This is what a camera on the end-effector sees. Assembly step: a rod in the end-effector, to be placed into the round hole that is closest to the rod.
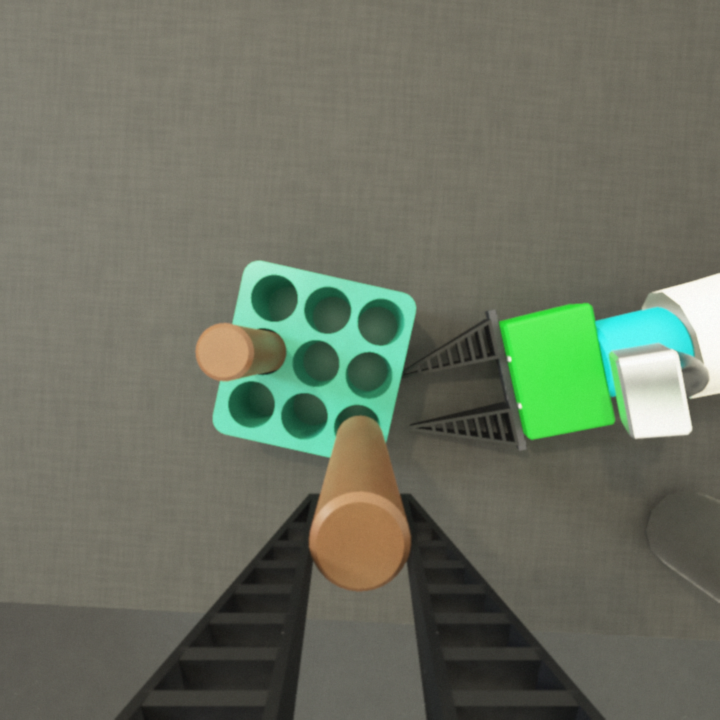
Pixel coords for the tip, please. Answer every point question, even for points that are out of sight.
[359, 438]
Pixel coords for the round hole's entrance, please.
[357, 428]
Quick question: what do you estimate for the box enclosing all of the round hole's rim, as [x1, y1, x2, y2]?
[333, 404, 380, 451]
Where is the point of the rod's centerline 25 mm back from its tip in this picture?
[359, 450]
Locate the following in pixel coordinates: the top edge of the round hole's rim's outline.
[357, 404]
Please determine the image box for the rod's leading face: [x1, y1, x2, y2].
[339, 418, 379, 458]
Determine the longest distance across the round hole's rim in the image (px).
47
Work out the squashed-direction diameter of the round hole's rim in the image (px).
46
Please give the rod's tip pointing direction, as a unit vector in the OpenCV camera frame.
[0.00, -0.03, 1.00]
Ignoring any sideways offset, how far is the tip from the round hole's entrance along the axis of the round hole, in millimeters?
Can't tell exactly from nearly end-on: probably 15 to 42 mm. A side view would help.
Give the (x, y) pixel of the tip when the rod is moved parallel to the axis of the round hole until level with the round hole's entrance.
[359, 428]
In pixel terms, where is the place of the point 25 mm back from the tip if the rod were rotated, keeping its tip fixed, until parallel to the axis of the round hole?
[359, 449]
